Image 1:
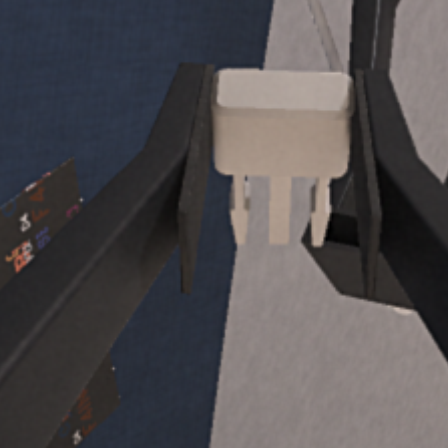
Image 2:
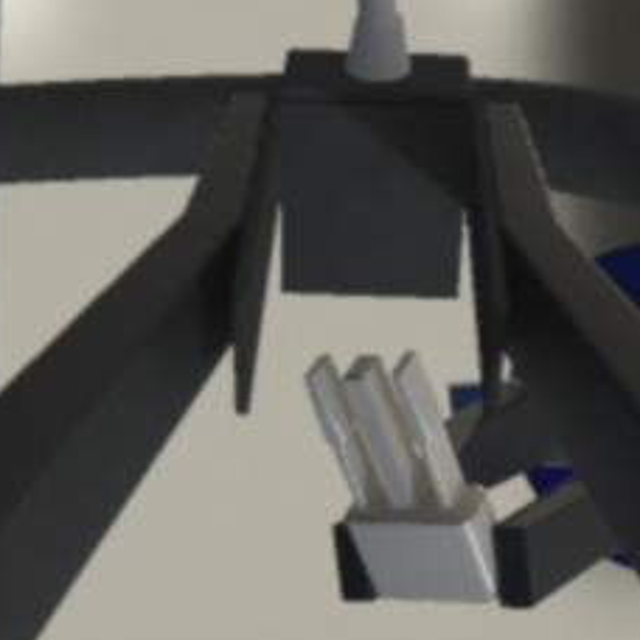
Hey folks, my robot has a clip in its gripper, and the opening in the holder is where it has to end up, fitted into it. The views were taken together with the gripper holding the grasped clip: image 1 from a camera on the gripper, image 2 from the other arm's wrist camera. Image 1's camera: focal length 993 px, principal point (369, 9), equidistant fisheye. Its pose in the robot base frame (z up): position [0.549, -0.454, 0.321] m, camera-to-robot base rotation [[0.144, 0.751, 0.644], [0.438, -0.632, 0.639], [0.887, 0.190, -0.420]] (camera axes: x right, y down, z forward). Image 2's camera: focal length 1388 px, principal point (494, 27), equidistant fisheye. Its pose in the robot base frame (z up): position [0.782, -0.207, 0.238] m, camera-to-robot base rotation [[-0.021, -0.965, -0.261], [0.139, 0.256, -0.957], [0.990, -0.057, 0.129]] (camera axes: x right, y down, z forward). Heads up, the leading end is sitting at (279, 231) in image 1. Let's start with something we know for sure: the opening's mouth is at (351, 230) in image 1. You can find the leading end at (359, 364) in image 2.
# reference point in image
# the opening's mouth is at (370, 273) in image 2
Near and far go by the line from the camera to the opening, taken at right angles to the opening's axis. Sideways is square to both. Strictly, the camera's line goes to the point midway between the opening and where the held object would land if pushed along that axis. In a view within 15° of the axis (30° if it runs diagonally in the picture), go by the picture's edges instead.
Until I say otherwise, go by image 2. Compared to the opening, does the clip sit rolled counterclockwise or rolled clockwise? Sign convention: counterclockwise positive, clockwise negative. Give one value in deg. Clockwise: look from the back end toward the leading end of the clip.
+22

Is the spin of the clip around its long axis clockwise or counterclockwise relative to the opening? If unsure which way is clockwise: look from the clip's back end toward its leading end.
counterclockwise

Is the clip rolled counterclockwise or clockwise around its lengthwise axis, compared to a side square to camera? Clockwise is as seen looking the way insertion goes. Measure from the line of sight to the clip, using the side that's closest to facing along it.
counterclockwise

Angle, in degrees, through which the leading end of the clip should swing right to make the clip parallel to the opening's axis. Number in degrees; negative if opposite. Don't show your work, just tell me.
+19

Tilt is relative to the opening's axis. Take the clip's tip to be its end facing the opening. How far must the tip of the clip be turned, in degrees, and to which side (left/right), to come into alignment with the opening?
19 degrees, right

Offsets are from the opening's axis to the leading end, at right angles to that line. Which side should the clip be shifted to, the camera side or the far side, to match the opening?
The camera side, 13.9 mm.

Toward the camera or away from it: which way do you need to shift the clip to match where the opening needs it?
Toward

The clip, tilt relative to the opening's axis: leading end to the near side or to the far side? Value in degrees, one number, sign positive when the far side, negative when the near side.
+8

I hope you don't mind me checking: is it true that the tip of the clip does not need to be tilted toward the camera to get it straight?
No
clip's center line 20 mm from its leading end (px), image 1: (280, 170)
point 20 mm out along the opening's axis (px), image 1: (321, 181)
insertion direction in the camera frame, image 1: [0.28, 0.64, 0.71]
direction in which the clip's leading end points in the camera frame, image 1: [-0.09, 0.68, 0.73]
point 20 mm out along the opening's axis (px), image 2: (367, 402)
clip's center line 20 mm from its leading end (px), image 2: (403, 478)
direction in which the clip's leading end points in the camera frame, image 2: [-0.27, -0.92, -0.29]
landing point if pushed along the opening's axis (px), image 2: (363, 211)
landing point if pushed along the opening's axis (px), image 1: (323, 289)
